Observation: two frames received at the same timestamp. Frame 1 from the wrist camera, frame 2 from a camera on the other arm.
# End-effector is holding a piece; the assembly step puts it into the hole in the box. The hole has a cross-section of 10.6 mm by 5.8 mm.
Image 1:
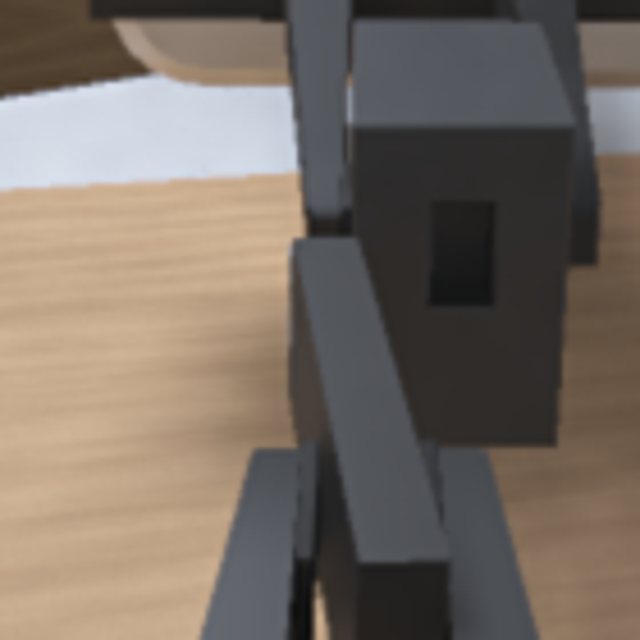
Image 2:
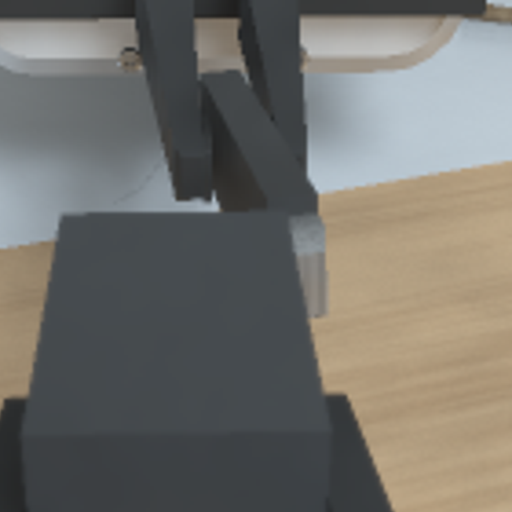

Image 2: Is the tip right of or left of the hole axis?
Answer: right
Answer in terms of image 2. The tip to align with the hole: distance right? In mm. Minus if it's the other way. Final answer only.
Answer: -13.7
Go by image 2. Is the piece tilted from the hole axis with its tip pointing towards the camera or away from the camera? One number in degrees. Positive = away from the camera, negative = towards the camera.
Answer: -1
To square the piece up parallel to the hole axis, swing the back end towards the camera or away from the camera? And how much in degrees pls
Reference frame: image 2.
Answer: 1° towards
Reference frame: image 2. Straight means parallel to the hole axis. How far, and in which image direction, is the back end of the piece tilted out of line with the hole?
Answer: 8° to the left
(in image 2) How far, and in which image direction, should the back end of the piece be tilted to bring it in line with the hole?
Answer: 8° to the right
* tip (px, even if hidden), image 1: (314, 283)
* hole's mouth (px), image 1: (461, 257)
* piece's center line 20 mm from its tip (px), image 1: (339, 396)
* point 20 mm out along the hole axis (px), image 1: (474, 356)
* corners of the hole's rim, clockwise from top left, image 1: (432, 205), (494, 205), (490, 308), (430, 308)
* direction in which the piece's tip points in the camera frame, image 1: [-0.13, -0.43, 0.89]
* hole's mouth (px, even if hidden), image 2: (173, 332)
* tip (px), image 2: (307, 286)
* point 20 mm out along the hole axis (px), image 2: (172, 241)
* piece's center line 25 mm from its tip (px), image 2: (259, 194)
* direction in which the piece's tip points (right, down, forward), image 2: [0.15, 0.44, -0.89]
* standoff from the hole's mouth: 7.5 mm
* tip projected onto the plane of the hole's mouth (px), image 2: (315, 322)
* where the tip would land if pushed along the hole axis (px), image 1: (317, 249)
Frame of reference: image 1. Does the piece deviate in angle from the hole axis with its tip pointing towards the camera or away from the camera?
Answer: towards
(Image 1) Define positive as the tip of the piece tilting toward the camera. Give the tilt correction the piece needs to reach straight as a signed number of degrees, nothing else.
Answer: -2
